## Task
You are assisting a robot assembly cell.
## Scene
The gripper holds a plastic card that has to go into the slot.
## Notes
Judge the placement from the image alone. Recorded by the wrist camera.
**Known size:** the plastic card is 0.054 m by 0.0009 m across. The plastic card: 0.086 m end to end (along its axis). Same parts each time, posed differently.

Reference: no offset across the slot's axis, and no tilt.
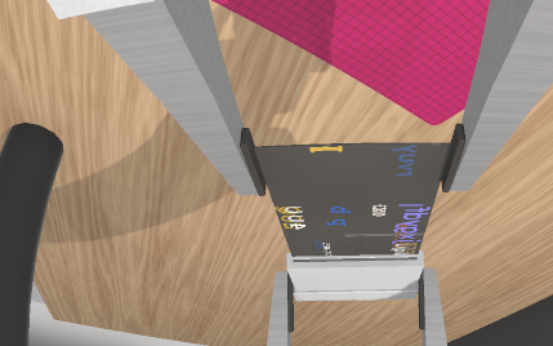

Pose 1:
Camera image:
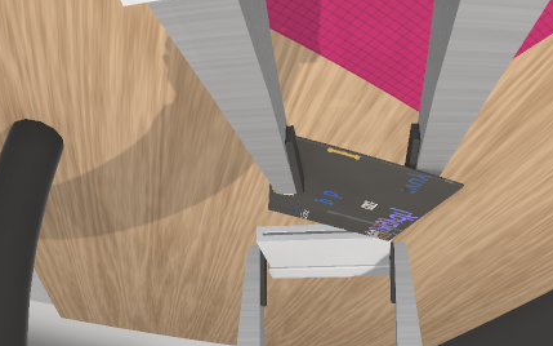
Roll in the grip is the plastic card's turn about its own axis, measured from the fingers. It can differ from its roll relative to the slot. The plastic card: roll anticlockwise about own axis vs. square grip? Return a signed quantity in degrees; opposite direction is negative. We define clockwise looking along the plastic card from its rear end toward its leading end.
-14

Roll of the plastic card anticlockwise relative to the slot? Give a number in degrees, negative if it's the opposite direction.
-13
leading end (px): (329, 224)
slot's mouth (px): (322, 231)

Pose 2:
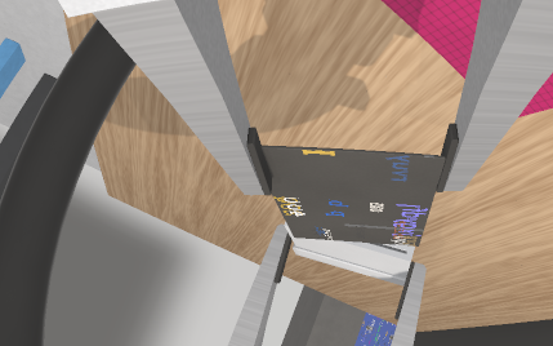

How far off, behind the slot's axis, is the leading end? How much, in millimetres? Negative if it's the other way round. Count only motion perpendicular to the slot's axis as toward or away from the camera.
-6

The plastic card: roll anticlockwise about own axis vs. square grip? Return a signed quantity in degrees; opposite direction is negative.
-6

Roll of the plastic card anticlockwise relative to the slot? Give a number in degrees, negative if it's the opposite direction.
12
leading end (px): (356, 241)
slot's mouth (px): (348, 235)

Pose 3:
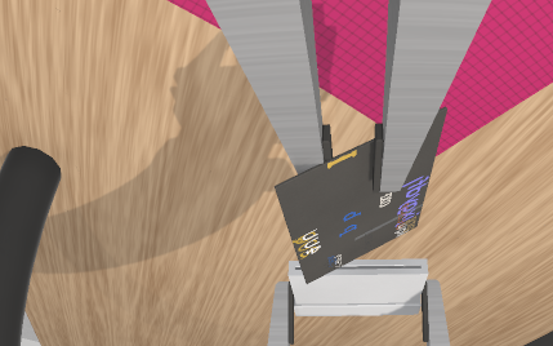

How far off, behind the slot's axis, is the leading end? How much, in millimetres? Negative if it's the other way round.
4

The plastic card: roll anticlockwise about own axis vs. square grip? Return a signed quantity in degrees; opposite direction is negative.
28

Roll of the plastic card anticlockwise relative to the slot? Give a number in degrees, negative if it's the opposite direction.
28
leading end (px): (362, 254)
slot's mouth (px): (358, 267)
